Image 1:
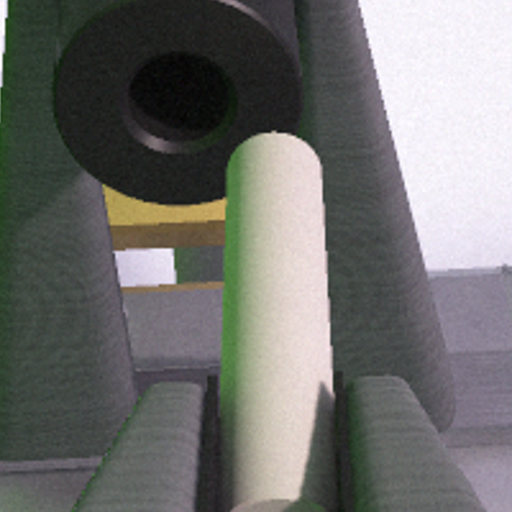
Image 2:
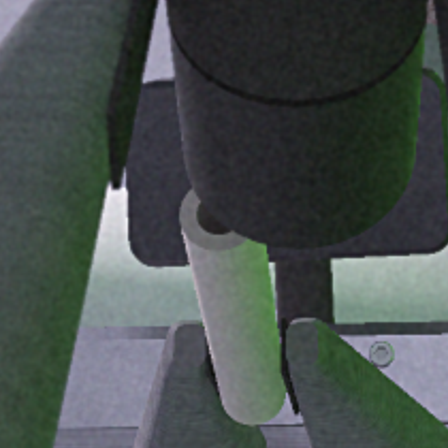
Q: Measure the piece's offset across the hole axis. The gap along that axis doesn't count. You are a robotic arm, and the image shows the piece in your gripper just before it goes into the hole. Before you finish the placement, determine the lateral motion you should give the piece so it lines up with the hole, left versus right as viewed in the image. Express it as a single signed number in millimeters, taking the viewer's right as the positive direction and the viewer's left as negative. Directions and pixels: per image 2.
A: +8.6 mm
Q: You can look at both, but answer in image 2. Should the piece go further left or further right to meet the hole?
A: right
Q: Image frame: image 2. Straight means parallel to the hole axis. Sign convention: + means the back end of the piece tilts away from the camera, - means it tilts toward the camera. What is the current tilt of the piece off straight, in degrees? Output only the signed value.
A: +3
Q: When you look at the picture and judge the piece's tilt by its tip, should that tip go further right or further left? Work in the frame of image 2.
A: The tip should go further right.
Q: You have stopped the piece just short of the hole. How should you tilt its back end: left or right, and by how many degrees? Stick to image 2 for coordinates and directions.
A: Left, 2°
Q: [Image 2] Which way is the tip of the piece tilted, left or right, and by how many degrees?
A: Left, 2 degrees
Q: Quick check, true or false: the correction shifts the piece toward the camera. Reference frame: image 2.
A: False
